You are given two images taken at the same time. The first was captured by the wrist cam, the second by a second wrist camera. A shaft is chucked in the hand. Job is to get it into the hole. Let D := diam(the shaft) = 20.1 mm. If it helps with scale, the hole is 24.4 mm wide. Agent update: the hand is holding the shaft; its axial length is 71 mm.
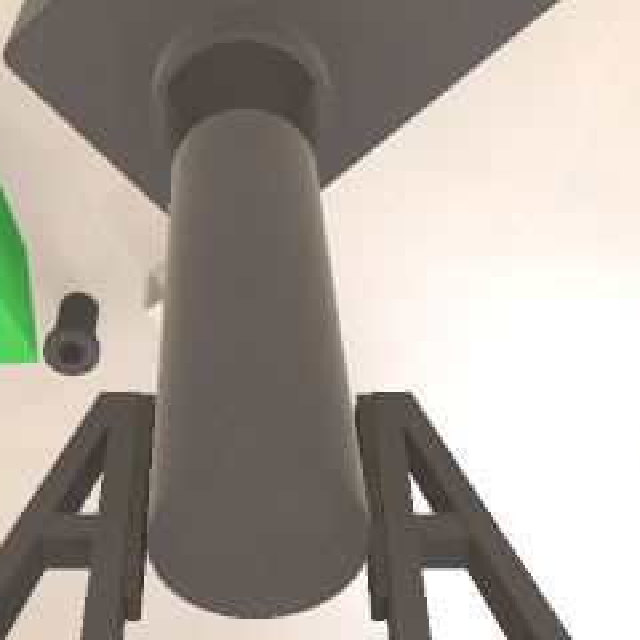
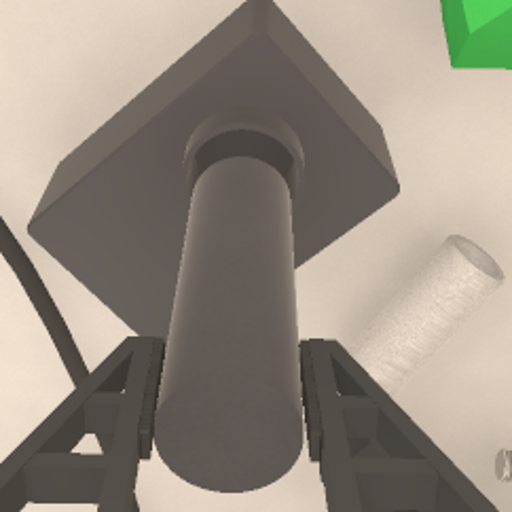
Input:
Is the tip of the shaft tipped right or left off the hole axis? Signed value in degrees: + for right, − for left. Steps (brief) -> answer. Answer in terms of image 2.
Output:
Tip at (241,201)
50 mm back along its center line: (233,343)
If it were straight, that would be at (233,345)
The difference has a component of 0.2 px left
At about 6.48 px/mm, that's 0.2 / 6.48 = 0.0 mm
Its back end leans asin(0.0 / 50) = 0° that way
So: 0
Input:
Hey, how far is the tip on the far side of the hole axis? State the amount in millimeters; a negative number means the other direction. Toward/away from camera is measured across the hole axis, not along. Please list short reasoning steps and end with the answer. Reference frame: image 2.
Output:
Image 2: tip at (241,201), hole at (243,181)
Image 1: tip at (244,176), hole at (241,120)
Let g be the gap along the axis, d the offset away from image 2's camera, and s the offset to the right in image 2
s ≈ -0.2 mm
In image 2 it looks 4.2 mm out along the axis: 0.42 g + 0.91 d = 4.2
In image 1 it looks 7.6 mm out along the axis: 0.4 g - 0.91 d - 0.06 s = 7.6
Solving: g = 14.4 mm, d = -2.0 mm
So: -2.0
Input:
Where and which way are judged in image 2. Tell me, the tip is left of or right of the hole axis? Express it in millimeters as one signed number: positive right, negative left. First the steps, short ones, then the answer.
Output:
Tip at (241,201), hole at (243,181)
Gap along the axis ≈ 14.2 mm
Pushed straight in, it lands at (242,172)
Its miss has a component of 0.7 px left
Scale that way ≈ 4.58 px/mm
Offset = 0.7 / 4.58 = 0.2 mm
So: -0.2
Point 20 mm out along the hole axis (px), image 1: (244,182)
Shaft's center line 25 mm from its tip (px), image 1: (248,270)
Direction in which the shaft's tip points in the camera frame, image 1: [-0.03, -0.60, 0.80]
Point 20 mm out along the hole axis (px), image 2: (240,223)
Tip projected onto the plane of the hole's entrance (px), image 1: (242,133)
